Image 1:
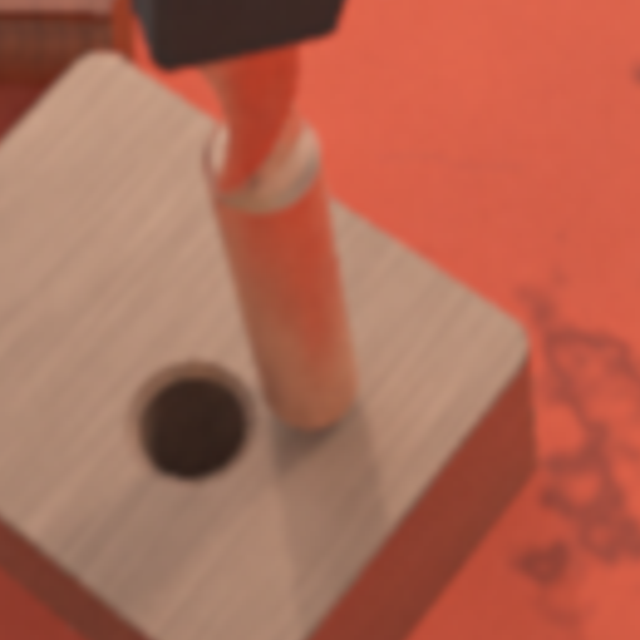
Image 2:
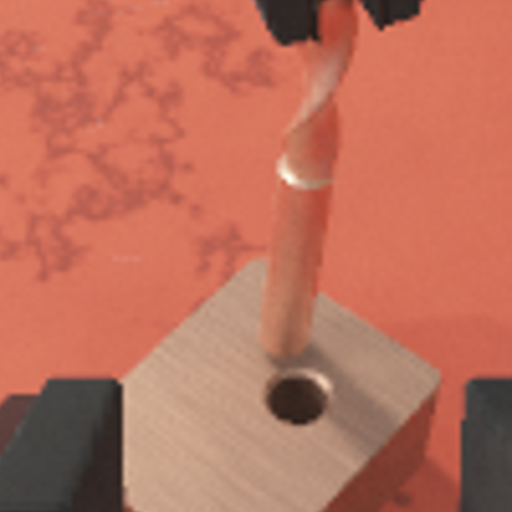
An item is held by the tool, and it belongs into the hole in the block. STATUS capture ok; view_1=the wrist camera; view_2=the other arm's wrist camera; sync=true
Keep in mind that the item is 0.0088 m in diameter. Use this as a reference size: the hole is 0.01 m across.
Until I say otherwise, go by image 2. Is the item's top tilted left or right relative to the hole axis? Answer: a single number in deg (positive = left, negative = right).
-2.2
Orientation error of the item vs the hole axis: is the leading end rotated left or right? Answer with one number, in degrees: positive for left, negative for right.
+2.2
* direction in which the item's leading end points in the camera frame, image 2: [-0.07, 0.58, 0.81]
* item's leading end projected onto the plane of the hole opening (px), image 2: [283, 344]
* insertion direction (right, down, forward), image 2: [-0.03, 0.56, 0.83]
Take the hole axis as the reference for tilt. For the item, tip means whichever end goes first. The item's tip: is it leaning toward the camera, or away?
toward
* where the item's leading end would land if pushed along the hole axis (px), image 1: [311, 390]
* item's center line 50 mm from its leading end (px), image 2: [311, 134]
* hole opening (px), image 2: [298, 396]
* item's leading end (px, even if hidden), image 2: [283, 340]
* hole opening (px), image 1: [190, 423]
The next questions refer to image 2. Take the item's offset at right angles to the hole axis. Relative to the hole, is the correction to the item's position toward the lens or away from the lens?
Toward the lens
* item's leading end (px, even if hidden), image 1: [310, 384]
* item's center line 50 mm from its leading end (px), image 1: [250, 110]
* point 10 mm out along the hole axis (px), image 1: [172, 375]
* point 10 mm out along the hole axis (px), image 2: [302, 362]
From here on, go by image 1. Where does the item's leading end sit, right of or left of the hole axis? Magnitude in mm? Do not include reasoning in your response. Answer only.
right, 11.2 mm
